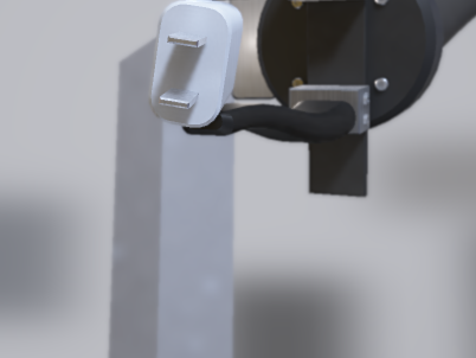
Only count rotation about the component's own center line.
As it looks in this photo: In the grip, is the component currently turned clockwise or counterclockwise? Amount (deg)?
Clockwise, 10 degrees
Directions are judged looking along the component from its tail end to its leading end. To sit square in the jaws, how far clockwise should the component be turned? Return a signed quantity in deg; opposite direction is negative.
+10
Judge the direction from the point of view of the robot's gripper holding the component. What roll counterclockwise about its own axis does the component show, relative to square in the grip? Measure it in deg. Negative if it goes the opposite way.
+10
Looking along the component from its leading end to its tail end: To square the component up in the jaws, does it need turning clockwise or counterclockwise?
Counterclockwise
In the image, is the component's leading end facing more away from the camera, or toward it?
Toward
